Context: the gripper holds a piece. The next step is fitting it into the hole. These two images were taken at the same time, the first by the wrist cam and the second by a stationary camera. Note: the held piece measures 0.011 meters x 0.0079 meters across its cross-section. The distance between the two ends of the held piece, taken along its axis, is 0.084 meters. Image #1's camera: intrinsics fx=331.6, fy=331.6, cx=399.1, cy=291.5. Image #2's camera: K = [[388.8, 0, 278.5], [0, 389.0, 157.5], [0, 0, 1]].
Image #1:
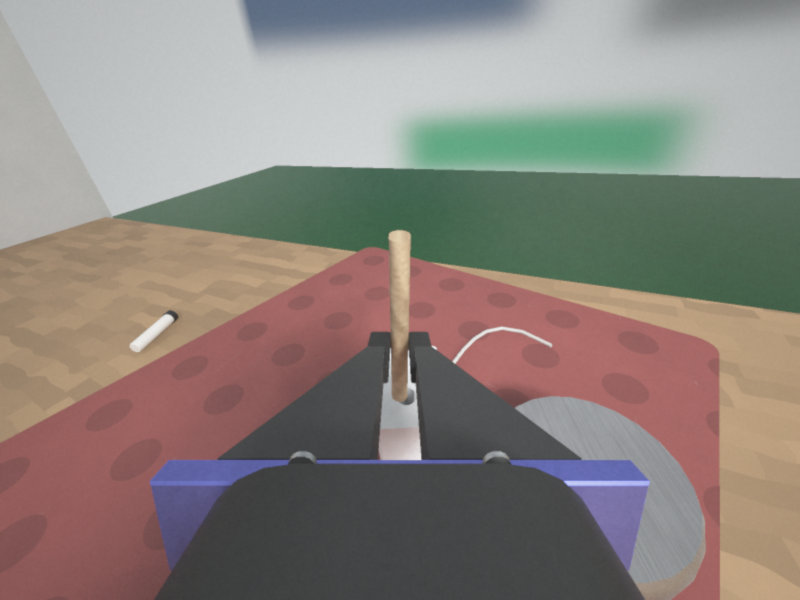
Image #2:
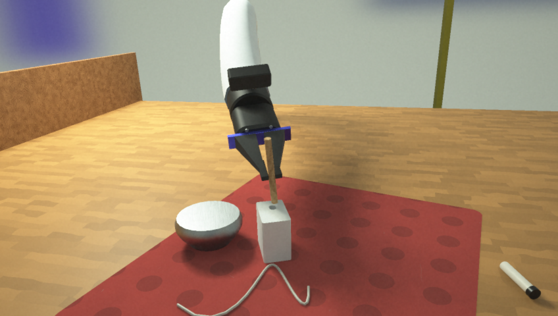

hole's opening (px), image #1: [406, 395]
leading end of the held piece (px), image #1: [399, 392]
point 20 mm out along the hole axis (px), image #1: [403, 367]
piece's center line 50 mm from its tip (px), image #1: [399, 311]
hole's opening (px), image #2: [272, 207]
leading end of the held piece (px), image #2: [274, 202]
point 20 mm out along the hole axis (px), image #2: [272, 192]
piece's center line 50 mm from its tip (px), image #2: [270, 165]
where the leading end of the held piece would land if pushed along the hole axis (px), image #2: [274, 206]
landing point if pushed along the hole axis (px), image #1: [400, 400]

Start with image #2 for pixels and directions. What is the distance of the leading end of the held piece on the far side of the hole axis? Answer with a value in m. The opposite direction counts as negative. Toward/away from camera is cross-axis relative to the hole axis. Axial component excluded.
0.0036

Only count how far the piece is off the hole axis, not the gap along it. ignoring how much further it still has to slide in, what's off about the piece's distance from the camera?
it's too far

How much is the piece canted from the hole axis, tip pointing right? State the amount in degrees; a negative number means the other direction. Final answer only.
4

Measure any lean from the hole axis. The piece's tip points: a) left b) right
b

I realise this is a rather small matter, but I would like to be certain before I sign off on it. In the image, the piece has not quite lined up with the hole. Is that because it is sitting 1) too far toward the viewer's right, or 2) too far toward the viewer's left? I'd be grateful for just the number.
1

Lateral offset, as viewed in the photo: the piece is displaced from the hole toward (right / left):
Right

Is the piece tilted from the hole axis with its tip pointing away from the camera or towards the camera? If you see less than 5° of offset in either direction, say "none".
none
